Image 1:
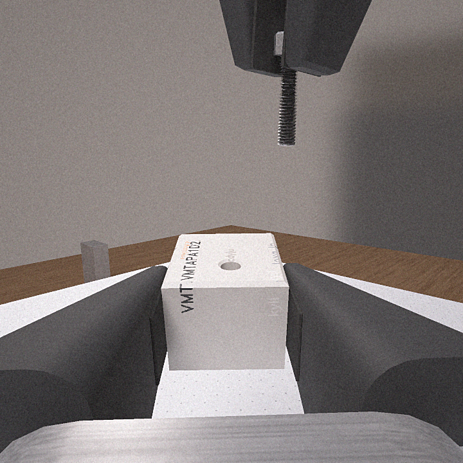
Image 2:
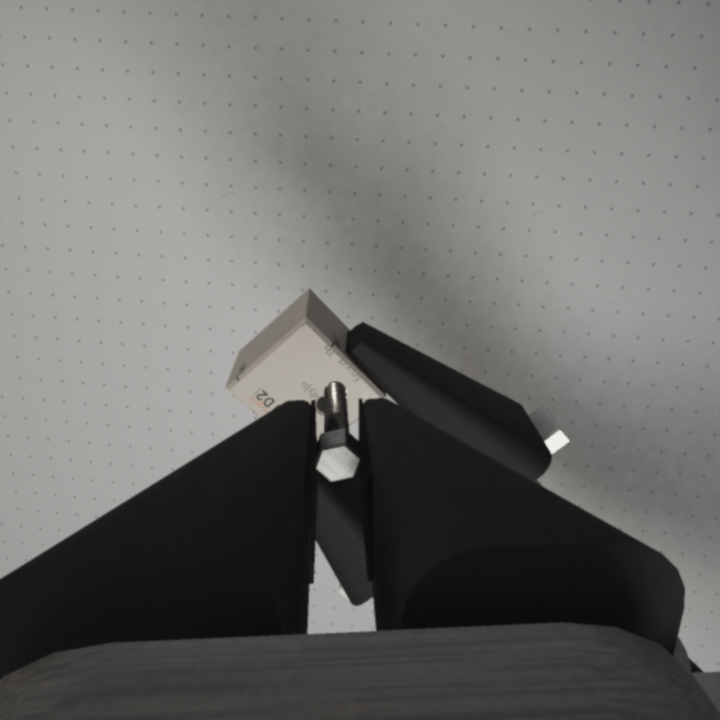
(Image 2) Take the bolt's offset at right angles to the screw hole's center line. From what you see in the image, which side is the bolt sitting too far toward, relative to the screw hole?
The right
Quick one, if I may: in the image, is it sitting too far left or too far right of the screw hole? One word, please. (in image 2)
right
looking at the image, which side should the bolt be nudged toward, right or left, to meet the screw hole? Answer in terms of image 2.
left
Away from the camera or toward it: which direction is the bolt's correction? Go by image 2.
Away from the camera.
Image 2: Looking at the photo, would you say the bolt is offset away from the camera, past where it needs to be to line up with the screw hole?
No
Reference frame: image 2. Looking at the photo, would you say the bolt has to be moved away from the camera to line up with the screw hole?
Yes
